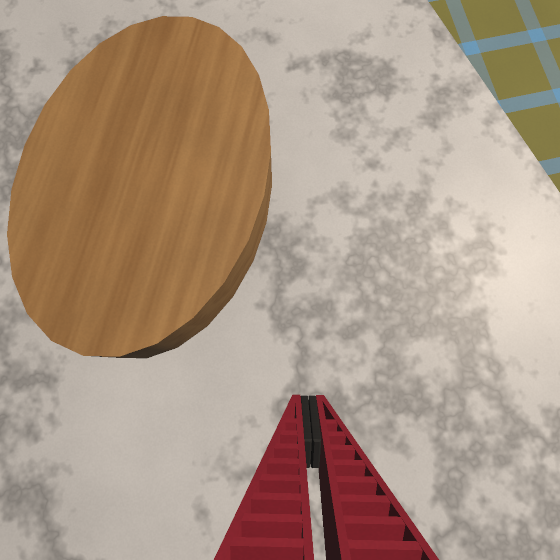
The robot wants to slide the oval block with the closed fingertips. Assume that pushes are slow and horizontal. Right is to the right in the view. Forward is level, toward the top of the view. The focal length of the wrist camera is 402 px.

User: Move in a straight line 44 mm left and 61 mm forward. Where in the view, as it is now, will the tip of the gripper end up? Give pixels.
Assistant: (185, 235)

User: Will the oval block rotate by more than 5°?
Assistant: No
